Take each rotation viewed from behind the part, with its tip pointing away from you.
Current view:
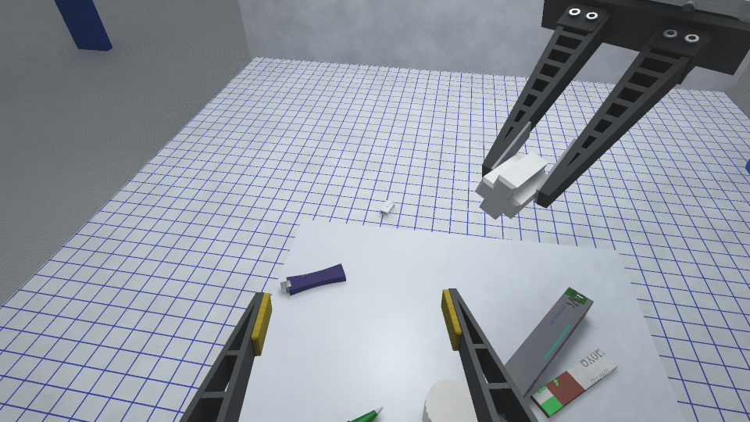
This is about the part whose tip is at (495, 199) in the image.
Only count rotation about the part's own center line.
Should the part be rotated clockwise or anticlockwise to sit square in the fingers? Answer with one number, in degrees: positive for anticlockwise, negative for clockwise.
-13
